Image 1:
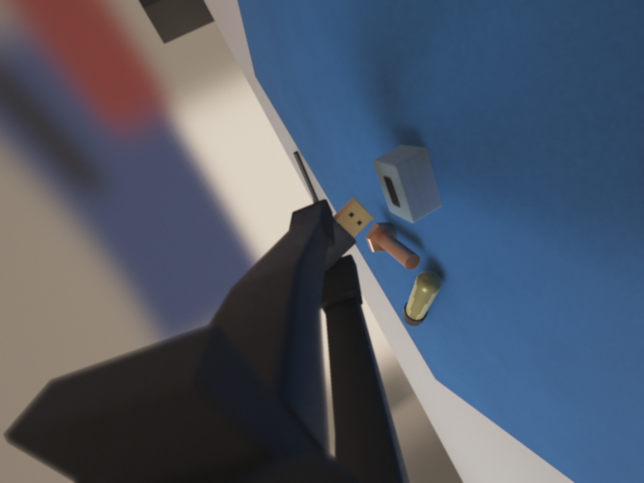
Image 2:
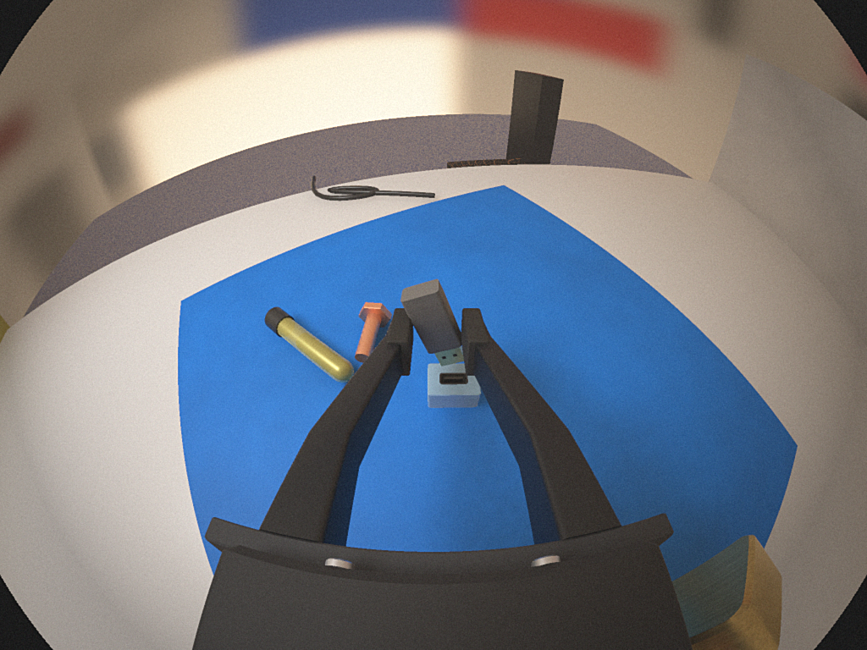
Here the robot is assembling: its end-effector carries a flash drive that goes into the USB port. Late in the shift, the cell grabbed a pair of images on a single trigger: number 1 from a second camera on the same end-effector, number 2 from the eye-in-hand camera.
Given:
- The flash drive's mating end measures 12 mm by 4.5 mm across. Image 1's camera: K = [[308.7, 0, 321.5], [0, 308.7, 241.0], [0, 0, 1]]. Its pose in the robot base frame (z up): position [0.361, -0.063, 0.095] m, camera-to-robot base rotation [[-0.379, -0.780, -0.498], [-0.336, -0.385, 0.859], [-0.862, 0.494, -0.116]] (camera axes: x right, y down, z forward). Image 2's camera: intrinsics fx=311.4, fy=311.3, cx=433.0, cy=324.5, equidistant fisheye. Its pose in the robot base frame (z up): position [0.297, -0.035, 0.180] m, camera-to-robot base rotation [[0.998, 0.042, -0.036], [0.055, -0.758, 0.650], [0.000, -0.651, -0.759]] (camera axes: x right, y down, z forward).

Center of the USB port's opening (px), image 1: (391,191)
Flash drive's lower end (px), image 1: (363,207)
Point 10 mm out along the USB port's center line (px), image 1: (371,203)
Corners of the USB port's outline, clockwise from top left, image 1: (384,176), (390,179), (399,206), (393,203)
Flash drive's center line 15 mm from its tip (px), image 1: (338,232)
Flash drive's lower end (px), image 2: (453,360)
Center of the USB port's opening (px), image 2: (453,378)
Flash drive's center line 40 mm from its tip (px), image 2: (422,296)
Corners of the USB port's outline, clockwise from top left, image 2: (441,374), (466,374), (466,382), (441,383)
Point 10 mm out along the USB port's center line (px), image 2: (454,367)
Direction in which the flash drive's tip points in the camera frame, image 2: [0.34, 0.70, 0.62]
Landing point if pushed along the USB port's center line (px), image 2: (451,374)
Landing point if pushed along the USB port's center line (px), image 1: (389,192)

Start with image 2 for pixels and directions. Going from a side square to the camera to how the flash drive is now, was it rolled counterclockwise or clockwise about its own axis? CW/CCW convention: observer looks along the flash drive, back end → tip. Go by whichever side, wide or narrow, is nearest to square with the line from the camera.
Clockwise

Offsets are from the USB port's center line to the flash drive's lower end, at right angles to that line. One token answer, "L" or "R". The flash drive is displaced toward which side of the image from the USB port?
L

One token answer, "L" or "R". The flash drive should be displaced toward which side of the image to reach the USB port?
R

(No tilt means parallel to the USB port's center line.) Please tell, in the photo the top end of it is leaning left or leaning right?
left

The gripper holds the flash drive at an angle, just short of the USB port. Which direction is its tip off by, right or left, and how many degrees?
Right, 21 degrees

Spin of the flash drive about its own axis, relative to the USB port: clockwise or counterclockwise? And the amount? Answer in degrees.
0°

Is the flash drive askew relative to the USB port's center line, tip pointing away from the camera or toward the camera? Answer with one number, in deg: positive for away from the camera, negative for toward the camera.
-5

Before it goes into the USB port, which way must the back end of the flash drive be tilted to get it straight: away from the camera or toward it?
The back end must be tilted 5° toward the camera.

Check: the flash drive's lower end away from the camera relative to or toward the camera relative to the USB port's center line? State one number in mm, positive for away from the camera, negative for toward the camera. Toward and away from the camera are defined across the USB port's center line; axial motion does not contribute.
2.1

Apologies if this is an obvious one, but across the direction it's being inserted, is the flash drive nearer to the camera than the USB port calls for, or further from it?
further
